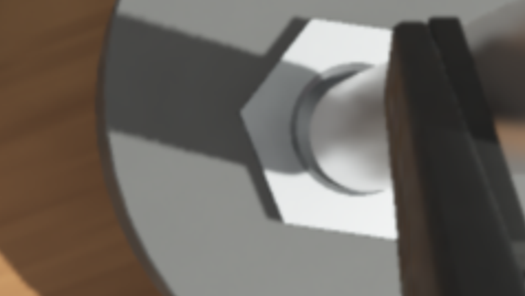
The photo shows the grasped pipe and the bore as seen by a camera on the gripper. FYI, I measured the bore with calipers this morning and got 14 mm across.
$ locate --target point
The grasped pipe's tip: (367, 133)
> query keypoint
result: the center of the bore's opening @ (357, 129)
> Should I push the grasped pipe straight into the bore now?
Not yet. Shift the grasped pipe 1 mm to the right and 1 mm toward the top of the picture. Then slide it straight in.
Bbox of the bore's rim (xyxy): [297, 69, 416, 188]
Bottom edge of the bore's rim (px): (358, 188)
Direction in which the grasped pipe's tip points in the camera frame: [0.00, 0.07, 1.00]
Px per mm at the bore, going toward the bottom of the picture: 8.6

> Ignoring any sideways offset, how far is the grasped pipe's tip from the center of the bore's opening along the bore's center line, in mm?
Can't tell exactly when looking along the axis: roughly 0 to 21 mm. A side view would settle it.
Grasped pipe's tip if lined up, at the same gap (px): (371, 125)
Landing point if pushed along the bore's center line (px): (353, 137)
